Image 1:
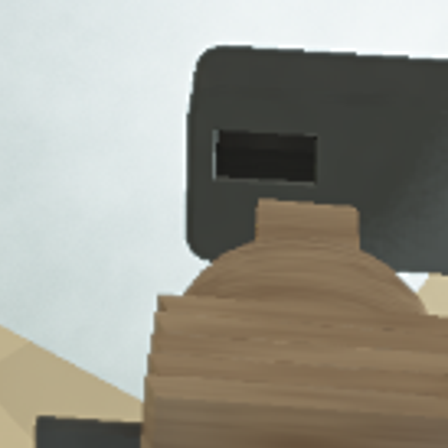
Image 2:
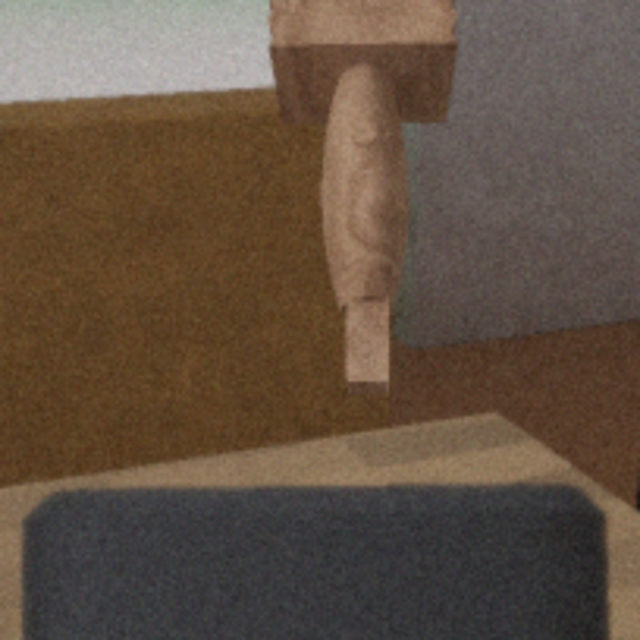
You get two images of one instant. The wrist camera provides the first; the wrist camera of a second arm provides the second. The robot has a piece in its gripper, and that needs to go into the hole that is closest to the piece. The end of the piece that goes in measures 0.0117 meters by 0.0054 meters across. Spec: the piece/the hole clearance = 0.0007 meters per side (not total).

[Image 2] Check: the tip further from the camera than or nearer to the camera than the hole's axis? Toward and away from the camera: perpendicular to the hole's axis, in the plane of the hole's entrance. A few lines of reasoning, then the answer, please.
Image 2: tip at [368, 388], hole at [345, 581]
Image 1: tip at [305, 222], hole at [265, 157]
Let g be the gap along the axis, d the offset away from image 2's camera, and s the offset to the right in image 2
s ≈ 3.4 mm
In image 2 it looks 25.0 mm out along the axis: 1.0 g - 0.03 d = 25.0
In image 1 it looks 5.1 mm across the axis (right is positive): -1.0 d + 0.02 s = 5.1
Solving: g = 24.8 mm, d = -5.0 mm
Final answer: Nearer
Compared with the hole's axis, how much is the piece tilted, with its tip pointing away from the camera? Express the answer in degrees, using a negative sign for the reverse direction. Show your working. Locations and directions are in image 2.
Tip at [368, 388]
50 mm back along its center line: [362, 15]
If it were straight, that would be at [362, 16]
The difference has a component of 0.4 px nearer to the camera
At about 3.03 px/mm, that's 0.4 / 3.03 = 0.1 mm
Its rear end leans asin(0.1 / 50) = 0° that way
Final answer: 0
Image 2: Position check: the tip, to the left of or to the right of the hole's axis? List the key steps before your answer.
Tip at [368, 388], hole at [345, 581]
Gap along the axis ≈ 24.9 mm
Pushed straight in, it lands at [371, 579]
Its miss has a component of 26.2 px to the right
Scale that way ≈ 7.66 px/mm
Offset = 26.2 / 7.66 = 3.4 mm
Final answer: Right
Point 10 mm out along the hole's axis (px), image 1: [264, 190]
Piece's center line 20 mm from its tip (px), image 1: [305, 305]
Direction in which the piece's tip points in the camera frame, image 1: [-0.04, -0.53, 0.85]
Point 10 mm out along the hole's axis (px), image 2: [344, 505]
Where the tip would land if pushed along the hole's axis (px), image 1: [305, 137]
